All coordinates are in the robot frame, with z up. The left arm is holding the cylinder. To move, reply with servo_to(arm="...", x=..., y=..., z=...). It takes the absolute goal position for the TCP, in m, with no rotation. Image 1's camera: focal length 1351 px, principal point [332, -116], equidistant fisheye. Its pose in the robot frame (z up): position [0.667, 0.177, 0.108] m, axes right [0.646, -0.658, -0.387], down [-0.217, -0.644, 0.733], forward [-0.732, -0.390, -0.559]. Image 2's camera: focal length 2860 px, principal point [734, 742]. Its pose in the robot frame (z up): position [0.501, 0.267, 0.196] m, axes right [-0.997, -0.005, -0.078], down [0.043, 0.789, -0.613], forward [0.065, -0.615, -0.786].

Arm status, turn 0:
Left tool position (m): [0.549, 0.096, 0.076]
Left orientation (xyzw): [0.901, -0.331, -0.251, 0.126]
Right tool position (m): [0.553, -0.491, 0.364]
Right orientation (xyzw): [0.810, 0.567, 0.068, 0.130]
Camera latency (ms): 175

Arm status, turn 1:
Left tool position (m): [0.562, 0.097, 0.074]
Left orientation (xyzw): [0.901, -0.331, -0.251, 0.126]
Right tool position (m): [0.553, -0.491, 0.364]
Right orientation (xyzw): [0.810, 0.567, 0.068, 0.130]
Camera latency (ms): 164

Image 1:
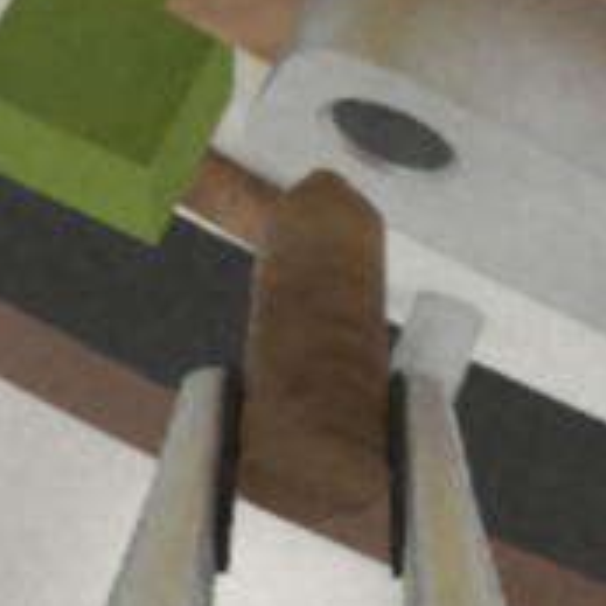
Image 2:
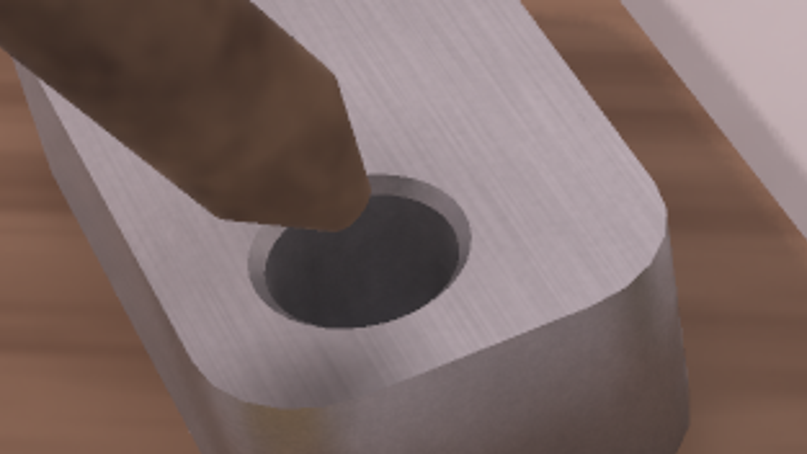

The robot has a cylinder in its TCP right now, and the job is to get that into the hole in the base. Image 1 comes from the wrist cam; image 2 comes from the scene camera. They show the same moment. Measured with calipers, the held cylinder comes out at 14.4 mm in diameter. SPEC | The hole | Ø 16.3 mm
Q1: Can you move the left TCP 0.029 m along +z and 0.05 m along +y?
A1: servo_to(arm="left", x=0.562, y=0.147, z=0.103)
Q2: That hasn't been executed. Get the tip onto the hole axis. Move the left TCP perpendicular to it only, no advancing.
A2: servo_to(arm="left", x=0.563, y=0.092, z=0.074)
